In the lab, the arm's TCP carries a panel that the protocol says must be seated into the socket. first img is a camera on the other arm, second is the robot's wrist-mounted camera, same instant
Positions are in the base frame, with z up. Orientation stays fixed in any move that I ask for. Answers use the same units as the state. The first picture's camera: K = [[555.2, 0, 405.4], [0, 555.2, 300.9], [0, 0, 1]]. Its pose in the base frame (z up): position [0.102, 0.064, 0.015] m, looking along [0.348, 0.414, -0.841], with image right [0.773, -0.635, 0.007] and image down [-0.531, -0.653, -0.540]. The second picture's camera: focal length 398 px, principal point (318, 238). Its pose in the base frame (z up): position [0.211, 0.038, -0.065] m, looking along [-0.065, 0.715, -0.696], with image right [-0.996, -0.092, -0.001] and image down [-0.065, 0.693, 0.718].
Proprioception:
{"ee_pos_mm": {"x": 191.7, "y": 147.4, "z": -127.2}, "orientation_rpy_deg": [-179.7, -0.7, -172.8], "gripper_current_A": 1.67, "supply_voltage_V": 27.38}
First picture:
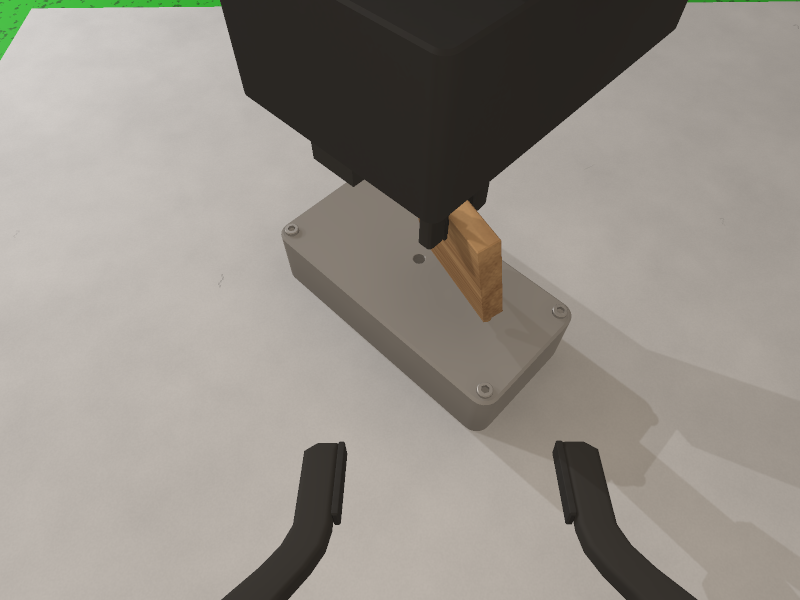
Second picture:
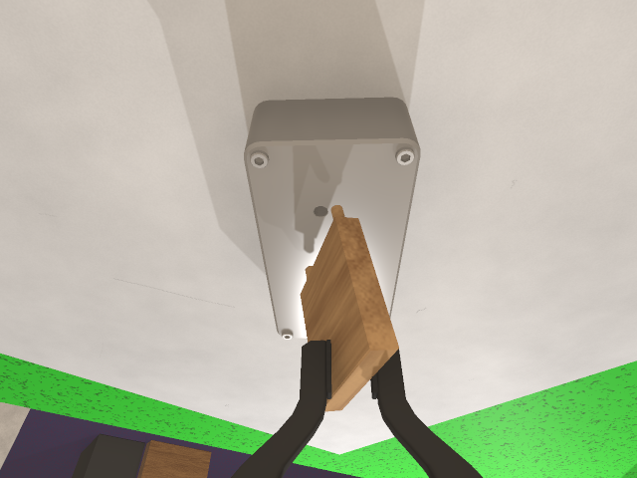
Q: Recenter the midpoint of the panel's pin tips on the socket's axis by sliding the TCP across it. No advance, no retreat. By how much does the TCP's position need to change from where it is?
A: {"x": -0.5, "y": 6.7, "z": 0.0}

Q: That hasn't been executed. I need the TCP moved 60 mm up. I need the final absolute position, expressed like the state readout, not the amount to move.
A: {"x": 191.7, "y": 147.4, "z": -67.2}
